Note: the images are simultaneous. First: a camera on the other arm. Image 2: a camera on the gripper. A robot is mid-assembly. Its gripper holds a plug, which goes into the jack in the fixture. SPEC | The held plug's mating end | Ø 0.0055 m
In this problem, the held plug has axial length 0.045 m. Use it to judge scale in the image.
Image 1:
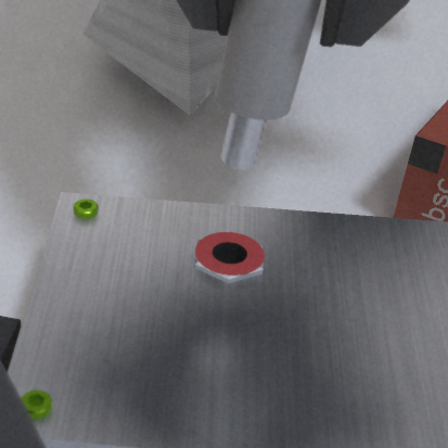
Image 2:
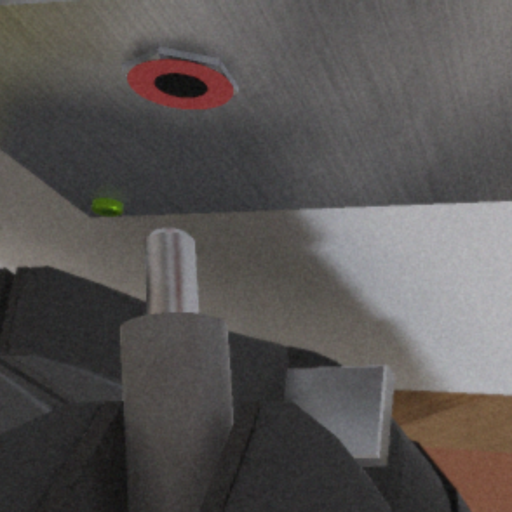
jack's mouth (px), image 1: [229, 253]
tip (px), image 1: [236, 163]
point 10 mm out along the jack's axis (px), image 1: [235, 204]
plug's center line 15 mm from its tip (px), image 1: [258, 75]
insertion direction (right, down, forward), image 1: [-0.01, 0.75, 0.66]
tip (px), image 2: [168, 234]
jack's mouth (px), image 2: [181, 85]
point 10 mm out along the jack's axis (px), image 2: [177, 167]
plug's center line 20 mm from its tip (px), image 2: [178, 407]
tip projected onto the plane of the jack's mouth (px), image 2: [176, 86]
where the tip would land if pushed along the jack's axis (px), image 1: [226, 253]

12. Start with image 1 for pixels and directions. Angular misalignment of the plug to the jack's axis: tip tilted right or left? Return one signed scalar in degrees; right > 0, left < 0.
-6

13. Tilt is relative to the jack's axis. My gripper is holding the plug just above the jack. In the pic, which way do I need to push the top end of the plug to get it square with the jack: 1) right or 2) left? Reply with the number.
2

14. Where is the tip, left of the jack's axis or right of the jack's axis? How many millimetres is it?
0.6 mm left

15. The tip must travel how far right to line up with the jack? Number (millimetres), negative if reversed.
0.6

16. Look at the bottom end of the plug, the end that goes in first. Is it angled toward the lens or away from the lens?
toward

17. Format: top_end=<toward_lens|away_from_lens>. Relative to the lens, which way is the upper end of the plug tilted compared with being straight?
top_end=away_from_lens

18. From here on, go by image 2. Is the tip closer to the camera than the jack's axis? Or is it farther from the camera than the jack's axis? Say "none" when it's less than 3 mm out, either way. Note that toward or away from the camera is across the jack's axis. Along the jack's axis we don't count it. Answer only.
none
